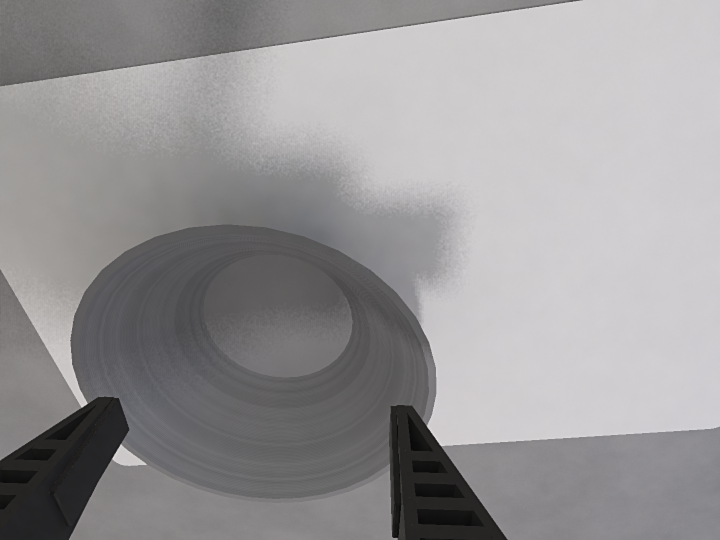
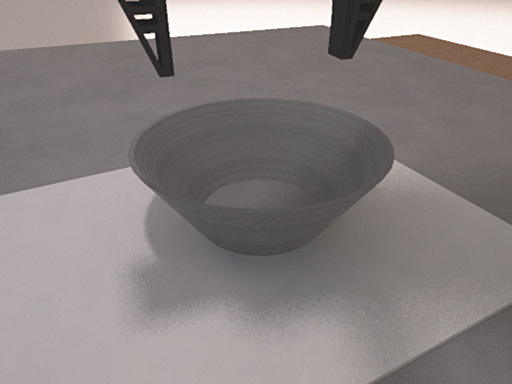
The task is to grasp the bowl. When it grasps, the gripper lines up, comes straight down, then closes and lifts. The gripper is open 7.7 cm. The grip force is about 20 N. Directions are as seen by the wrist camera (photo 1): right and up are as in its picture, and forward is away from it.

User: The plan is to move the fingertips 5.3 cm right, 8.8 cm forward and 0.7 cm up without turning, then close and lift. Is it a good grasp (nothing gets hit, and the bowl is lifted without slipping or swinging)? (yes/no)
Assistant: no

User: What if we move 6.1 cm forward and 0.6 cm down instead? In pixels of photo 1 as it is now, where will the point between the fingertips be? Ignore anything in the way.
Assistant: [289, 383]

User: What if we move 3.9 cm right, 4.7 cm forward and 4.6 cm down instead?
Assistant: [383, 494]

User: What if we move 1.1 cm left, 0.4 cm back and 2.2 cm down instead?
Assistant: [213, 499]

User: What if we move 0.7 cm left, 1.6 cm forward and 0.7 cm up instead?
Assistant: [246, 379]

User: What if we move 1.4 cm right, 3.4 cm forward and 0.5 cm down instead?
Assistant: [316, 400]

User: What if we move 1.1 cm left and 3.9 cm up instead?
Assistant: [218, 281]

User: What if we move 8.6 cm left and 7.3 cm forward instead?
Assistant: [103, 364]

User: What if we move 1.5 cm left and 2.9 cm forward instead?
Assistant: [233, 390]
